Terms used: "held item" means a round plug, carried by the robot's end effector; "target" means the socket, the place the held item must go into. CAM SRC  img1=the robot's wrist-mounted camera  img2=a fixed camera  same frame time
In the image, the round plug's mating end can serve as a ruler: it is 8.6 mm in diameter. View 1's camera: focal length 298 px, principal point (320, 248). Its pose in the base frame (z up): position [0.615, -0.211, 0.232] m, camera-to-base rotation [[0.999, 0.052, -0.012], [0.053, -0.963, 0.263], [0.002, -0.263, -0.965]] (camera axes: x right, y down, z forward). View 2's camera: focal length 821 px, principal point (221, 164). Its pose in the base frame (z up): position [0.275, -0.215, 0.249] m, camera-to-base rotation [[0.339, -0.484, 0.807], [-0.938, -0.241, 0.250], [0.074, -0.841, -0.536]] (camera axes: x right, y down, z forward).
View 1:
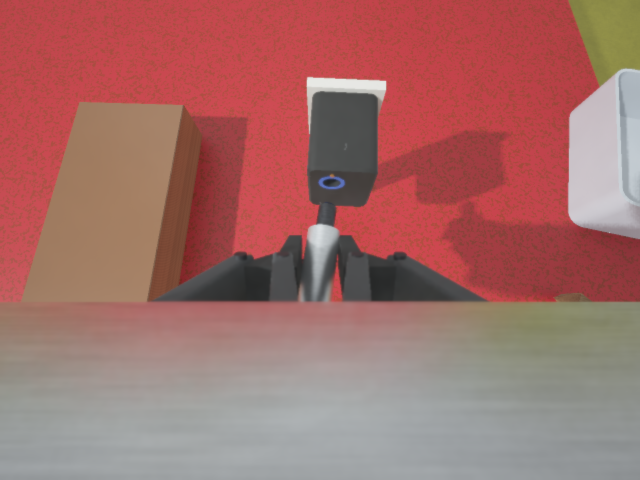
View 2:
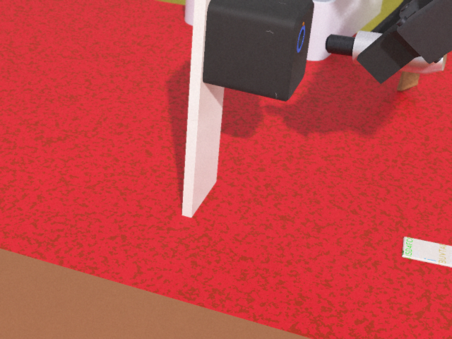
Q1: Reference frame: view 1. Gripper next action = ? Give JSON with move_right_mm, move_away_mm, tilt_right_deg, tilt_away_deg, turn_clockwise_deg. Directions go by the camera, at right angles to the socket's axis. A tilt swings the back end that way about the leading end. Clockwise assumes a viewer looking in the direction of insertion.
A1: {"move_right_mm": 1.2, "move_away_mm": 1.2, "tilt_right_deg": 5, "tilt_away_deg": 6, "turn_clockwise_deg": 0}
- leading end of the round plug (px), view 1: (328, 205)
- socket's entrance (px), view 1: (331, 182)
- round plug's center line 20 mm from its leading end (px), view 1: (322, 244)
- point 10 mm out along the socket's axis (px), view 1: (330, 201)
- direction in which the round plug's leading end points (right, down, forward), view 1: [0.14, -0.92, 0.36]
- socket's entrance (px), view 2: (301, 38)
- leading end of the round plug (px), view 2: (327, 43)
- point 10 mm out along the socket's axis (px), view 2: (322, 43)
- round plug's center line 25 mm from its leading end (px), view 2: (381, 50)
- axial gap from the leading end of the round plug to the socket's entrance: 12.4 mm
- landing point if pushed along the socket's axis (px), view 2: (300, 37)
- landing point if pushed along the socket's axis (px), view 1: (329, 181)
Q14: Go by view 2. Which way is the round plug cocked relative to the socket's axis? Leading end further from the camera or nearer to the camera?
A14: further
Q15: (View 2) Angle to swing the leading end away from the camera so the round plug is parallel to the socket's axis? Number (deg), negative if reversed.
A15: -7
